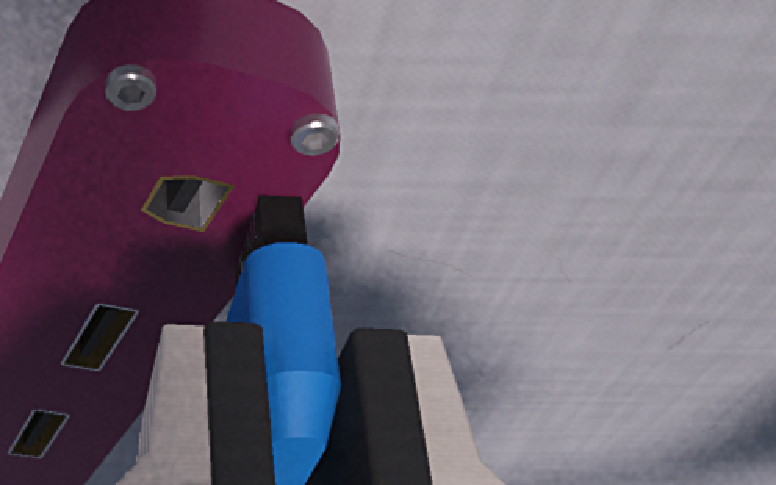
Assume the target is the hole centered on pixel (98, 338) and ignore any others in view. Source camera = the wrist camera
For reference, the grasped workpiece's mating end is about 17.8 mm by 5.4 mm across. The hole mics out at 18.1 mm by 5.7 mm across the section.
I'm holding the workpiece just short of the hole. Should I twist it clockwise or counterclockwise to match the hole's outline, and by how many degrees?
Clockwise, 14 degrees.
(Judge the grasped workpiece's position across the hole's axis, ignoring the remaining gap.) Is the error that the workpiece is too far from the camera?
No
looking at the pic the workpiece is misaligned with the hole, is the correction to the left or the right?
to the left
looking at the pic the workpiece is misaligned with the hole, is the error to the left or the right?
to the right
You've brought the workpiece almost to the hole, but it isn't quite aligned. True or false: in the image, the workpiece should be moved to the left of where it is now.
True
